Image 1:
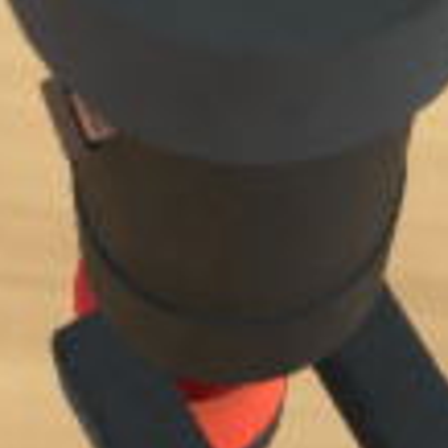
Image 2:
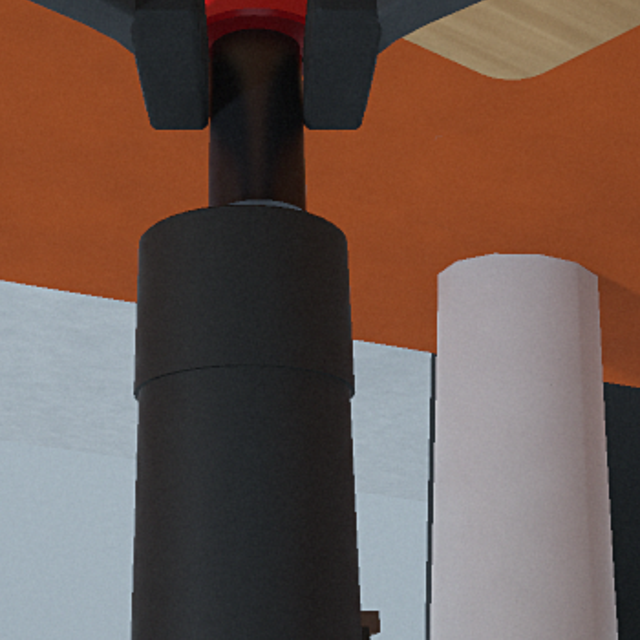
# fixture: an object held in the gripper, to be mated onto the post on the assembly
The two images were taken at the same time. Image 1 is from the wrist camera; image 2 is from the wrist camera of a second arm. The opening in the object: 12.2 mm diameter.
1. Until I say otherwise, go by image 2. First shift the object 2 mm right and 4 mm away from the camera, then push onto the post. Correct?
Yes. It's already straight, so go ahead.
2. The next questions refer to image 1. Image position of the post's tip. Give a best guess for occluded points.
(186, 211)
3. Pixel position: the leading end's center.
(234, 232)
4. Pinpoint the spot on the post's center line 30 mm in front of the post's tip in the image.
(187, 78)
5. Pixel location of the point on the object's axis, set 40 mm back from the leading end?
(247, 43)
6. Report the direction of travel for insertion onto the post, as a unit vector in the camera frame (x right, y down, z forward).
[-0.05, 0.41, 0.91]
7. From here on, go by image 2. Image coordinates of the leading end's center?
(243, 244)
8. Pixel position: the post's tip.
(257, 219)
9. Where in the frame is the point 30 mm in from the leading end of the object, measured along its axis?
(245, 530)
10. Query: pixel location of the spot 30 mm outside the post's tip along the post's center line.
(261, 489)
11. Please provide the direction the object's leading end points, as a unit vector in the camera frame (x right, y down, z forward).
[-0.01, -0.88, 0.47]
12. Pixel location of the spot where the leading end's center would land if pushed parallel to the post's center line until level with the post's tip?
(242, 204)
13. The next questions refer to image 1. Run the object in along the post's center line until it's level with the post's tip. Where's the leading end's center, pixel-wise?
(233, 250)
